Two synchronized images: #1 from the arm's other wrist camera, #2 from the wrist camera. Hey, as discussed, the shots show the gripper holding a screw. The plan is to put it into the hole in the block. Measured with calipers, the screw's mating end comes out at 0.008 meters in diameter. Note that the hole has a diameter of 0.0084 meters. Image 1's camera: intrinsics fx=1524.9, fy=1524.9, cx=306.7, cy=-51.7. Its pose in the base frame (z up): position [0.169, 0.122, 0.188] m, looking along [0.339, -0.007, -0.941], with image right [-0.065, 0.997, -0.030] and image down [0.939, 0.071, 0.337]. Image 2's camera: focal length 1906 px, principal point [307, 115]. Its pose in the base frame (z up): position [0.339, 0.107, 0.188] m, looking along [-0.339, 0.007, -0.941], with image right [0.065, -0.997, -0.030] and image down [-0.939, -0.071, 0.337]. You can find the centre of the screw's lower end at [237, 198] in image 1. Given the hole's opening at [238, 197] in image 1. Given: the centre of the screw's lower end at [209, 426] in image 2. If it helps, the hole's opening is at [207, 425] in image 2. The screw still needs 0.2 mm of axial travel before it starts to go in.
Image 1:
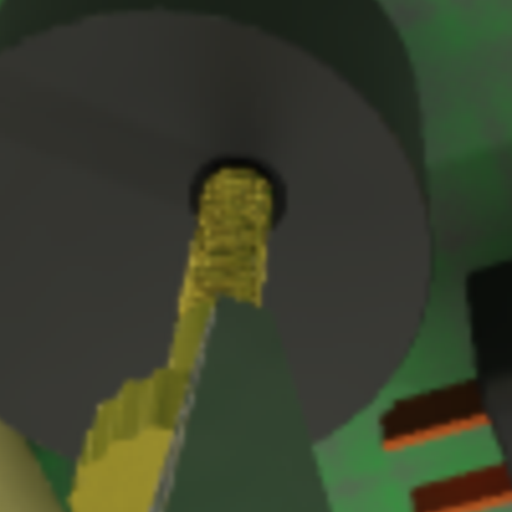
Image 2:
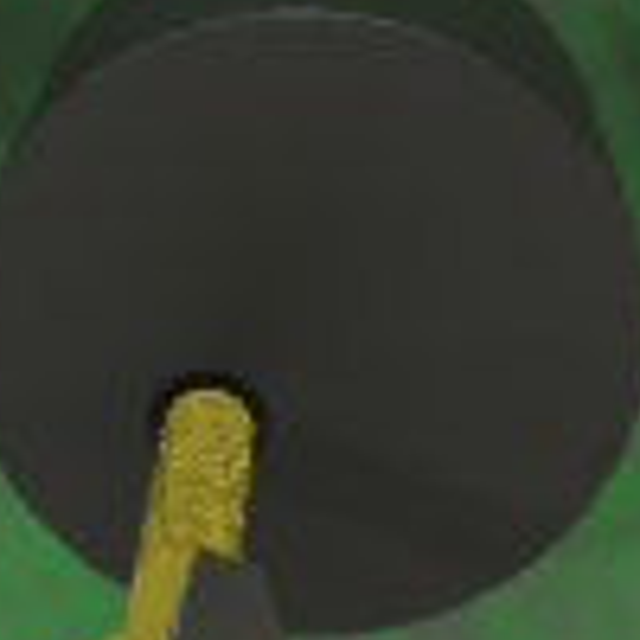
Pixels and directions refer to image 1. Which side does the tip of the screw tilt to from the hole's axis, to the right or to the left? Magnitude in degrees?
0°
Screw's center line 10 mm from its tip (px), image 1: [229, 244]
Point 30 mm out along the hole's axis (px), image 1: [215, 352]
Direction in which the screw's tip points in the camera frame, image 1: [0.03, -0.34, 0.94]
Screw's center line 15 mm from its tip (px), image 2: [195, 514]
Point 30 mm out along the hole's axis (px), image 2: [176, 619]
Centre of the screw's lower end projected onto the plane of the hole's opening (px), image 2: [209, 425]
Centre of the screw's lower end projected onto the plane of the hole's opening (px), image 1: [237, 197]
